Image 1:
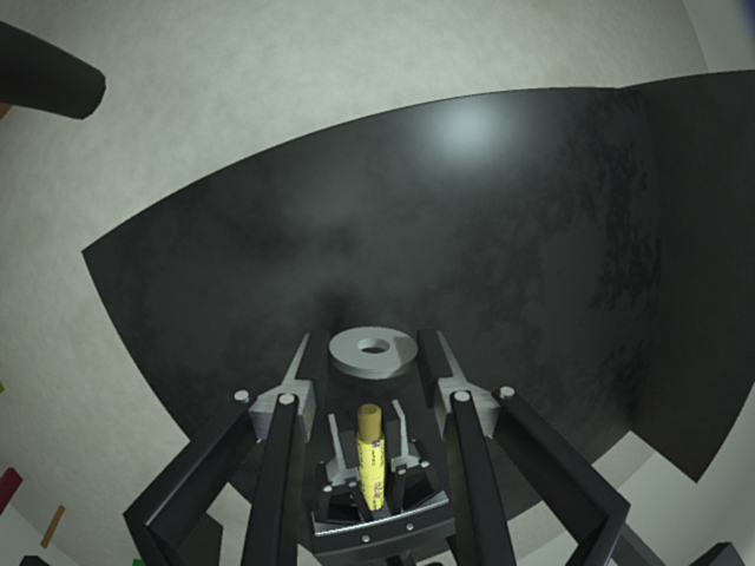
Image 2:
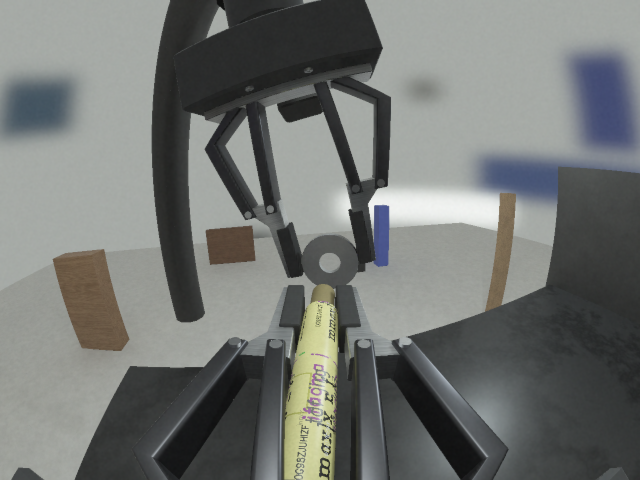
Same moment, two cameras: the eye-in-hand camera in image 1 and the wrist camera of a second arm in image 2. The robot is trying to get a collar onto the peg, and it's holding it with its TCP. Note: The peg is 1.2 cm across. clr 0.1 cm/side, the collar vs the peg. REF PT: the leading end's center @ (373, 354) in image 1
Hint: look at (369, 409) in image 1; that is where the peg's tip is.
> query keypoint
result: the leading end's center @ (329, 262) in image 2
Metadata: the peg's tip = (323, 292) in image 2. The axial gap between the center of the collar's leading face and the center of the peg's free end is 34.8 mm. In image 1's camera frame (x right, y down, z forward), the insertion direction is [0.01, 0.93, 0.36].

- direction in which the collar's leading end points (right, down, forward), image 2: [-0.13, 0.25, -0.96]
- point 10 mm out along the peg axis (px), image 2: (324, 283)
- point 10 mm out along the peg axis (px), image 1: (368, 394)
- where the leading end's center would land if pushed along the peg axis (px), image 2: (327, 289)
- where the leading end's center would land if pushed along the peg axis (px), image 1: (374, 410)
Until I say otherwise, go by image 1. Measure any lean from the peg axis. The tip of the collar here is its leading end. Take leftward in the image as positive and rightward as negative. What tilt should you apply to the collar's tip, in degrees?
-3°
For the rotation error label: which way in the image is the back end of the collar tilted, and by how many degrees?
Right, 3°
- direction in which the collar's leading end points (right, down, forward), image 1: [-0.03, 0.96, 0.29]
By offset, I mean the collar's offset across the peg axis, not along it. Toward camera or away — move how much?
1.3 mm away from the camera.
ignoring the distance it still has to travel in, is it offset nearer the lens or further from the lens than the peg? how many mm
nearer the lens, 1.3 mm
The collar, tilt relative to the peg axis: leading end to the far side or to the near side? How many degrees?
near side, 4°
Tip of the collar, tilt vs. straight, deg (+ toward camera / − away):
4°
